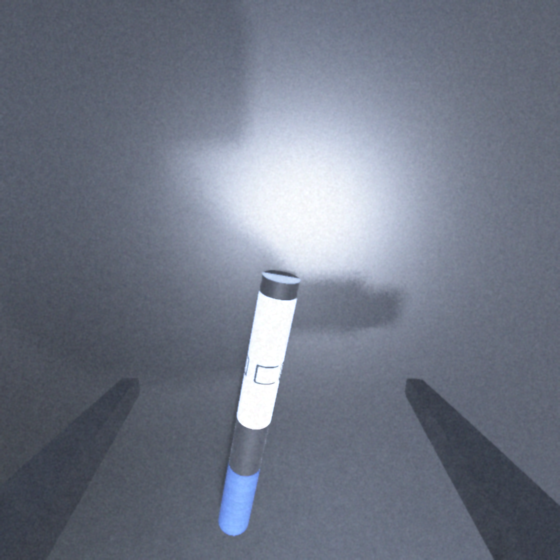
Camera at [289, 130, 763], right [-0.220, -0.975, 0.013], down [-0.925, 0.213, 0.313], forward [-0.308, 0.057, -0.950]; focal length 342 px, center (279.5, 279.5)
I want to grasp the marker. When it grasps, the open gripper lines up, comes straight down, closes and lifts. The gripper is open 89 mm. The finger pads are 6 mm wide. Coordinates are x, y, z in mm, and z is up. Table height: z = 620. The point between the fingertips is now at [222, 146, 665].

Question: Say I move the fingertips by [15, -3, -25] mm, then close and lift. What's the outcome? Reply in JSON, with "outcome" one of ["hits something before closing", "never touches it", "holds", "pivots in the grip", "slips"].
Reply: {"outcome": "never touches it"}

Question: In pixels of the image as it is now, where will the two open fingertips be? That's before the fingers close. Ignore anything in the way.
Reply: [157, 310] and [385, 312]

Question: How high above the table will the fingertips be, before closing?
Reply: 20 mm
